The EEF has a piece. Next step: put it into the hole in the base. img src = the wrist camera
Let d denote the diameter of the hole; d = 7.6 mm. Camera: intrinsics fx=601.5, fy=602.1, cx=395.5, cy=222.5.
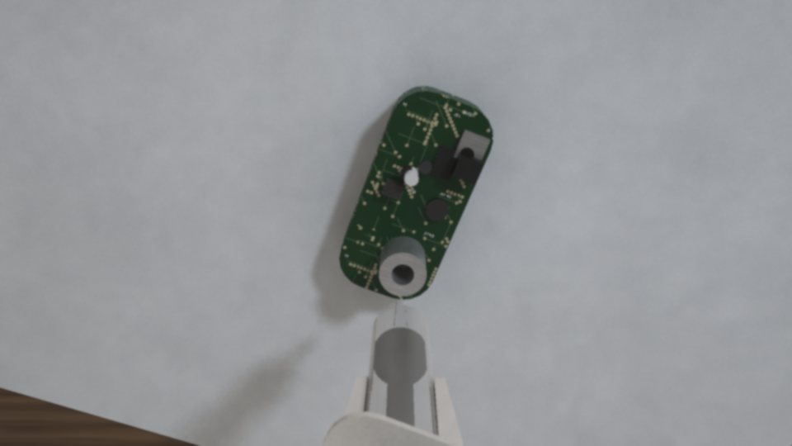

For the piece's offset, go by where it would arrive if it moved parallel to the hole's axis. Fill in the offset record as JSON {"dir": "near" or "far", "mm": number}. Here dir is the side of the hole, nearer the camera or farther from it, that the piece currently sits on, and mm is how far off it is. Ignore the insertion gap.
{"dir": "far", "mm": 5.2}
